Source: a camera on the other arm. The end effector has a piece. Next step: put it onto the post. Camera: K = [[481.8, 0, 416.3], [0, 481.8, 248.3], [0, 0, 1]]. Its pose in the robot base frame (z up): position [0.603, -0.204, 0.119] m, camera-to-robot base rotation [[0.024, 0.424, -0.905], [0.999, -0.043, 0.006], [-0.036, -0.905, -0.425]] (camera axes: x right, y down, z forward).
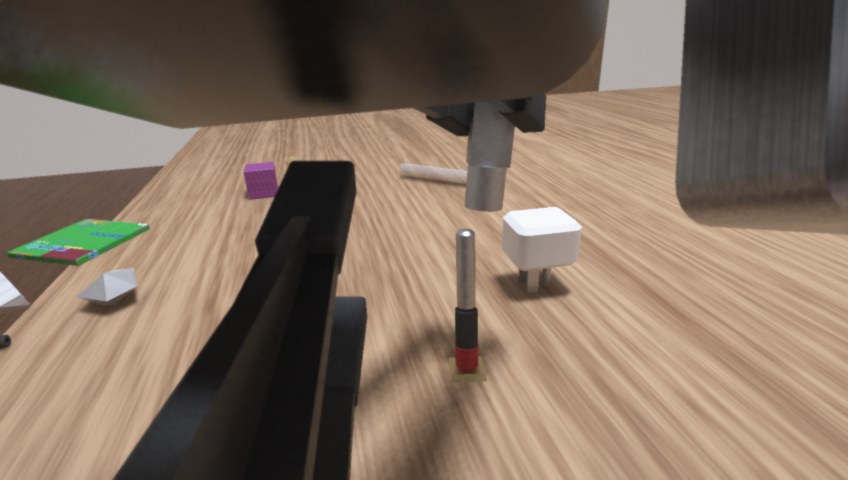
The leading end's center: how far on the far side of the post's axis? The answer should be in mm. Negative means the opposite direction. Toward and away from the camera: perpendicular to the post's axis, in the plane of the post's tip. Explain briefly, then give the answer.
Leading end at (483, 207), post at (465, 230)
Gap along the axis ≈ 8.7 mm
Pushed straight on, it lands at (483, 228)
Its miss has a component of 1.8 px away from the camera
Scale that way ≈ 0.59 px/mm
Offset = 1.8 / 0.59 = 3.1 mm
Answer: 3.1
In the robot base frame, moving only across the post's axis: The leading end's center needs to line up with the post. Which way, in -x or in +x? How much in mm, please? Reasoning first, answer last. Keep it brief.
Move right ≈ -7.4 mm, along [0.13, 0.99, 0.02]
Move away from the camera ≈ -3.0 mm, along [-0.98, 0.13, -0.15]
x: -7.4 × 0.13 + -3.0 × -0.98 = 2.0 mm
Answer: 2.0 mm +x
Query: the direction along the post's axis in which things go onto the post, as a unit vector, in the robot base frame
[0.15, 0.00, -0.99]
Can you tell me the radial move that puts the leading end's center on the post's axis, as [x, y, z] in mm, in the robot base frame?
[2.0, -7.7, 0.3]
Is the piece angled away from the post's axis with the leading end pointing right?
No
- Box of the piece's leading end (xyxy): [464, 203, 502, 211]
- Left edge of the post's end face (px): (458, 230)
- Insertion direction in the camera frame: [0.04, 0.96, 0.28]
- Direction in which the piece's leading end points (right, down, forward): [-0.06, 0.95, 0.30]
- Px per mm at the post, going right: 2.4
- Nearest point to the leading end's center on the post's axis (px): (465, 209)
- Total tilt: 6 degrees
